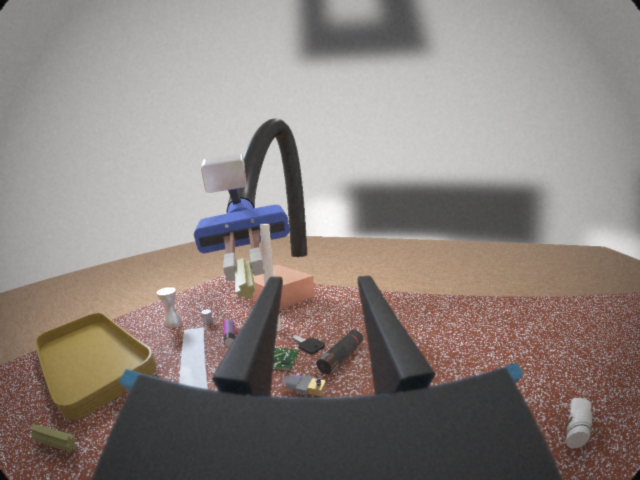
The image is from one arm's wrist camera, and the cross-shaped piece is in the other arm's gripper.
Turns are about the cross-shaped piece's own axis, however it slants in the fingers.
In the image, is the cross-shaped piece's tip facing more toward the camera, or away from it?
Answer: toward

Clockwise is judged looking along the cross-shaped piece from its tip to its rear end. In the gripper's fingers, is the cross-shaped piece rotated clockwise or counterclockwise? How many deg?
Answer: counterclockwise, 12 degrees

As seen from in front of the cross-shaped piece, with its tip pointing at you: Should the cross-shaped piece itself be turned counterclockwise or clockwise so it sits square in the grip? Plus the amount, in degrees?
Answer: clockwise, 12 degrees

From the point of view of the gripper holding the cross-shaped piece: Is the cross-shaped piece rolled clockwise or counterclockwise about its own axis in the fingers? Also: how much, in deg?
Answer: clockwise, 12 degrees
